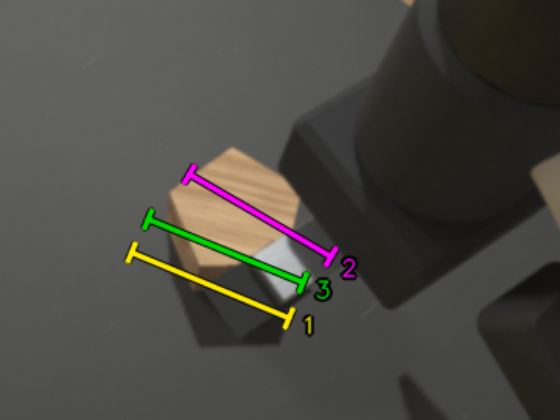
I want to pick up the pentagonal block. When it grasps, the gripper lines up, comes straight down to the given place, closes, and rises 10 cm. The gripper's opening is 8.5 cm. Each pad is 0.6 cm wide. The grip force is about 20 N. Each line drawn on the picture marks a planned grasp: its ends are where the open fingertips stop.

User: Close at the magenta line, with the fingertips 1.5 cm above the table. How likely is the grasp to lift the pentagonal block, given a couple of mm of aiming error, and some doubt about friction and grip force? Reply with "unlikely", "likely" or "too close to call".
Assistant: likely
